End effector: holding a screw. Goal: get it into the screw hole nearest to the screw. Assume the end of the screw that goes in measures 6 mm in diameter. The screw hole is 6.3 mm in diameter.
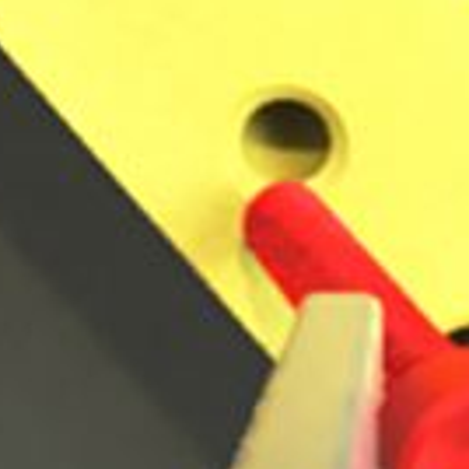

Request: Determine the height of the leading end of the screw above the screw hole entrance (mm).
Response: 4 mm

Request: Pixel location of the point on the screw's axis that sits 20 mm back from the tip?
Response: [365, 322]

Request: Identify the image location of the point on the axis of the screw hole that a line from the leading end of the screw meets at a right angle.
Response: [282, 164]

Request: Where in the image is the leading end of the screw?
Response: [283, 221]

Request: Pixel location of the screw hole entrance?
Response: [284, 147]

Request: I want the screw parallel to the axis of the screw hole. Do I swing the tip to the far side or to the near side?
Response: Near side

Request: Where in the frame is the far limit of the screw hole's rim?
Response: [279, 191]

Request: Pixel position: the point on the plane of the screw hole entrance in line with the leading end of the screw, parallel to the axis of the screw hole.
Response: [285, 203]

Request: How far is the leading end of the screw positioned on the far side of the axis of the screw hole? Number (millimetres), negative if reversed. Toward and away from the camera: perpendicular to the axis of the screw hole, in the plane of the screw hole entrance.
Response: 4

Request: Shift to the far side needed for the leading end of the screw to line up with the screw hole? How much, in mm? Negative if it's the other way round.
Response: -4

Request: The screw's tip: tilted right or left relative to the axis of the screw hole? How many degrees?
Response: Left, 16 degrees

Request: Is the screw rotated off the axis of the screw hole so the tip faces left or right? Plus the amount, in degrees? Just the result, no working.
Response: Left, 16 degrees

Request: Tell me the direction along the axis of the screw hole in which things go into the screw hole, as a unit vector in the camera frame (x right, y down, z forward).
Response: [-0.05, -0.35, 0.94]
